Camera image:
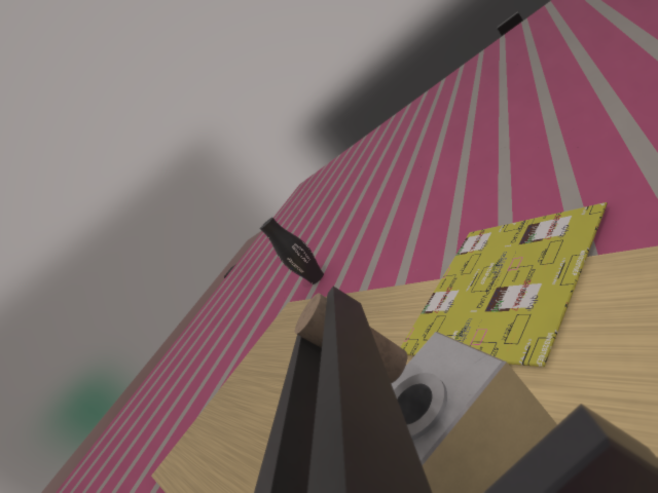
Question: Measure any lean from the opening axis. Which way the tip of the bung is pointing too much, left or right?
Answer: It points too much to the right.

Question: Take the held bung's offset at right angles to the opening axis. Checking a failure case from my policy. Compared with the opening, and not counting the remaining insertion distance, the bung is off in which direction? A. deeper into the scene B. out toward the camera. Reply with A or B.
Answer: A

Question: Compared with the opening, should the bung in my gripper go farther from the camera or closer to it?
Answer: It should go closer to the camera.

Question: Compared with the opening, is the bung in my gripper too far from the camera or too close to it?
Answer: It's too far from the camera.

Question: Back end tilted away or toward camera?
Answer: away

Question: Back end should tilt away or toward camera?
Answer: toward

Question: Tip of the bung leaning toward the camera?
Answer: Yes
